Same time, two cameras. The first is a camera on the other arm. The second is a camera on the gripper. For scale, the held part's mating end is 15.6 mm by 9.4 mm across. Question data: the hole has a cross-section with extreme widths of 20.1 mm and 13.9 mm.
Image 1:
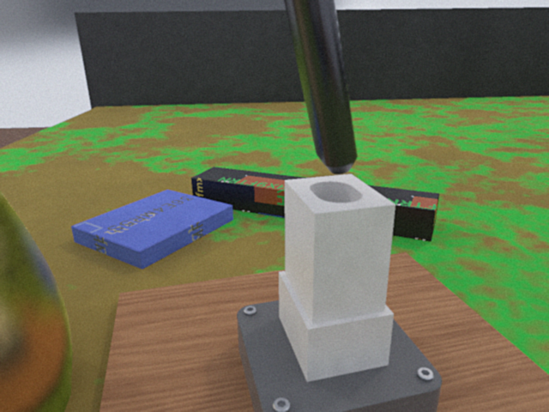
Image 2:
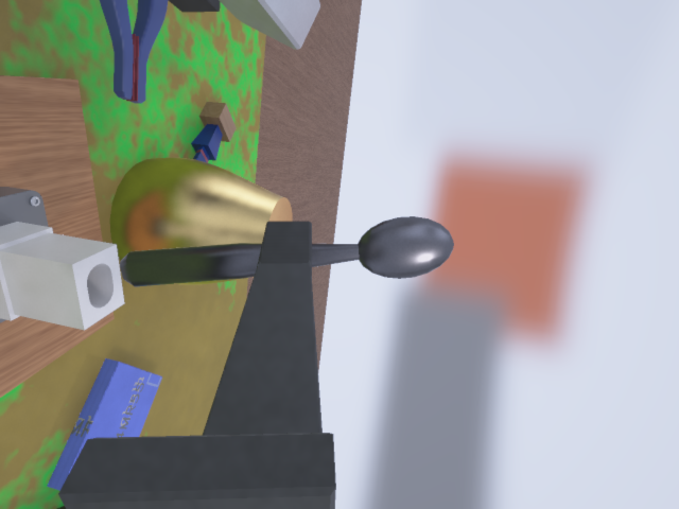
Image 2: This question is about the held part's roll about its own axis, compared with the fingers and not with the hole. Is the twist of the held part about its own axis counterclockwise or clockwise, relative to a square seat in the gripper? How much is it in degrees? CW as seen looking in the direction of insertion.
Clockwise, 12°
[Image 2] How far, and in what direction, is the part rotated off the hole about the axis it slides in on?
3 degrees clockwise
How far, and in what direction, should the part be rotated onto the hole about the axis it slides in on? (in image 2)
3 degrees counterclockwise
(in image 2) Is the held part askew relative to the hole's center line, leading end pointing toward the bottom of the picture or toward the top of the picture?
Down
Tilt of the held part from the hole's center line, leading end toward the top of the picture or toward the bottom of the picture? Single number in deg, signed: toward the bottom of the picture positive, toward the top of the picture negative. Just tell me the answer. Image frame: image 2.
15
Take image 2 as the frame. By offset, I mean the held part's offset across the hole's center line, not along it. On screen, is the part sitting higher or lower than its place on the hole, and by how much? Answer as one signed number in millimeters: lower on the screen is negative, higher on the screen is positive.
+9 mm
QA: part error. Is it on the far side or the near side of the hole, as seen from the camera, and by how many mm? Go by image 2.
Near side, 2 mm
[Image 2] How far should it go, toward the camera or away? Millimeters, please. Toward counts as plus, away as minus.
-2 mm
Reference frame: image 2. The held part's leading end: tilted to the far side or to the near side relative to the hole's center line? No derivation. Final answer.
Near side
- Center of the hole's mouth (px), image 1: (335, 191)
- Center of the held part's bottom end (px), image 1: (338, 166)
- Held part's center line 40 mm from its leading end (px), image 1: (311, 15)
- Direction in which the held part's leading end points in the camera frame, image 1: [0.24, 0.81, 0.54]
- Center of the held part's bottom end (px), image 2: (124, 269)
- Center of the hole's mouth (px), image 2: (100, 285)
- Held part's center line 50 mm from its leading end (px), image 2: (241, 260)
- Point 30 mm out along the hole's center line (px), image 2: (162, 298)
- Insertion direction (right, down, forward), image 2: [-0.97, -0.15, 0.19]
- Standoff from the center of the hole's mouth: 11 mm
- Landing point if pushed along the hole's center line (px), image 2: (103, 265)
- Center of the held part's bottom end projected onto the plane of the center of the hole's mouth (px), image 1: (336, 201)
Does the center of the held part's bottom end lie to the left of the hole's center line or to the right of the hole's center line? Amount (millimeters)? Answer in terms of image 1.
Right, 1 mm
